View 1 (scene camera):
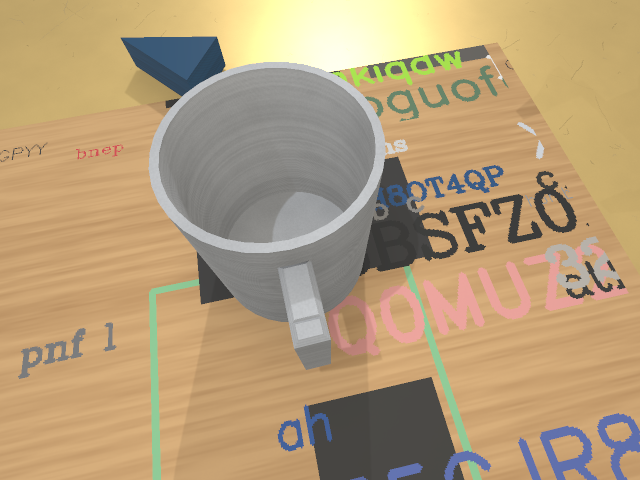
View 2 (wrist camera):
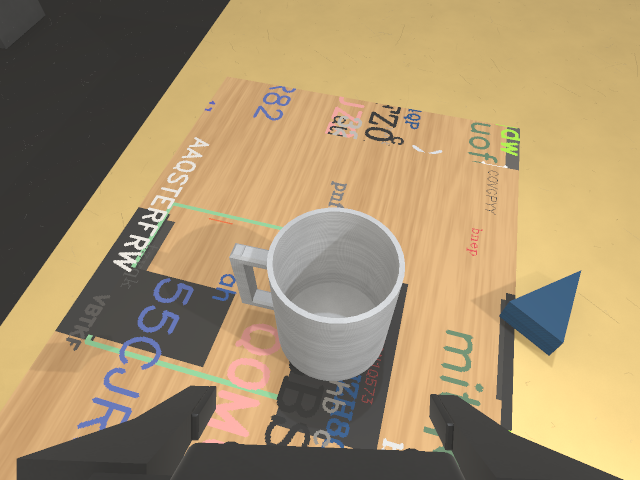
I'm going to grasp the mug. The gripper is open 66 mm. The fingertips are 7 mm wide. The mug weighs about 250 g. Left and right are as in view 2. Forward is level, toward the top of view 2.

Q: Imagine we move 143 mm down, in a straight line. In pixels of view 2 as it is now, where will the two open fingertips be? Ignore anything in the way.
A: [262, 473] and [378, 477]

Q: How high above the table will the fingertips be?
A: 44 mm

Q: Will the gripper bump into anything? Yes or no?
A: No
